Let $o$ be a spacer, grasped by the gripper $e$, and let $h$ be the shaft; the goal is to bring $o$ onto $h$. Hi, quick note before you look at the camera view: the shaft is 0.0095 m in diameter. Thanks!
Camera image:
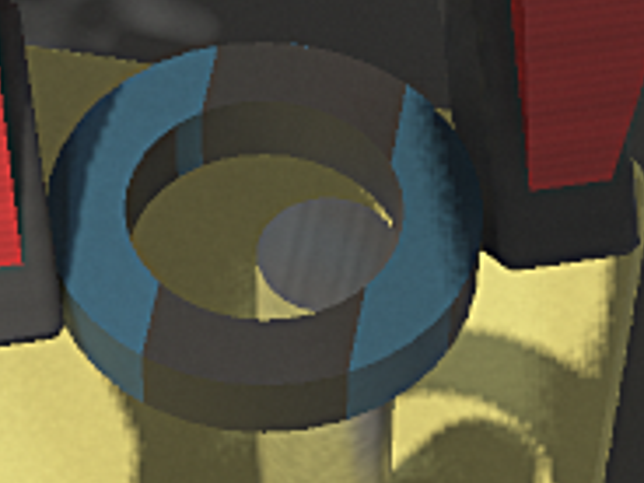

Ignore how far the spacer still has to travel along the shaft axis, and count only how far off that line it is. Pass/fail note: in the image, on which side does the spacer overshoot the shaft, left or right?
Left

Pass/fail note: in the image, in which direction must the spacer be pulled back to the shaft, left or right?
Right

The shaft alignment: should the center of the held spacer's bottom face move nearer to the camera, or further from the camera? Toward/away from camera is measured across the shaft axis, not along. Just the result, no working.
further

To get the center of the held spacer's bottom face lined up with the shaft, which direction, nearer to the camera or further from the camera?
further

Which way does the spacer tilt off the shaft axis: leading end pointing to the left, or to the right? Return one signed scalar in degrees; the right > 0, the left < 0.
0

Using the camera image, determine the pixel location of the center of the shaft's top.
(329, 255)

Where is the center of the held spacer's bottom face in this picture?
(264, 260)

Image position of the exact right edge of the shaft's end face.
(402, 256)

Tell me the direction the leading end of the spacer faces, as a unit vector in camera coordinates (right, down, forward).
[-0.04, 0.54, 0.84]

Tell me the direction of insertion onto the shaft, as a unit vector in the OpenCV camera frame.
[-0.04, 0.54, 0.84]

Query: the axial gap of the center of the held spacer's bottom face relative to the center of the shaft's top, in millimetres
2.9

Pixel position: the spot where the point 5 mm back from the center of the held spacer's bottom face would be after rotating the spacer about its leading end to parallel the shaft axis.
(264, 210)

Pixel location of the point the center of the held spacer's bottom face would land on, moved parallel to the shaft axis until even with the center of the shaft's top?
(264, 288)
